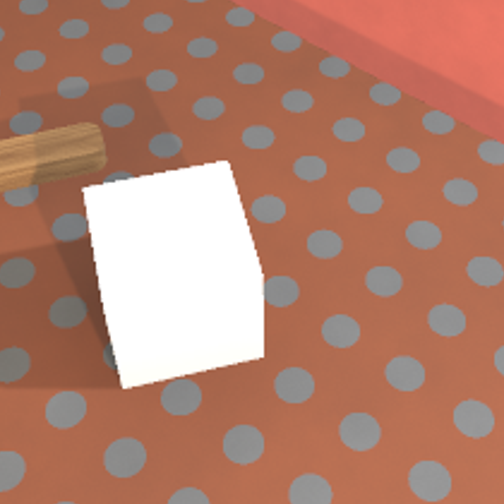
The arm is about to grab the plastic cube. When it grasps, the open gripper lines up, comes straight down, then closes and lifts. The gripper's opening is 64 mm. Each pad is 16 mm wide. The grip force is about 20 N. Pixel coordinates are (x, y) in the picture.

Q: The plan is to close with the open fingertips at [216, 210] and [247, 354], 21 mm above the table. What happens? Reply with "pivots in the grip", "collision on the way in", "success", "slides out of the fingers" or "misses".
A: success
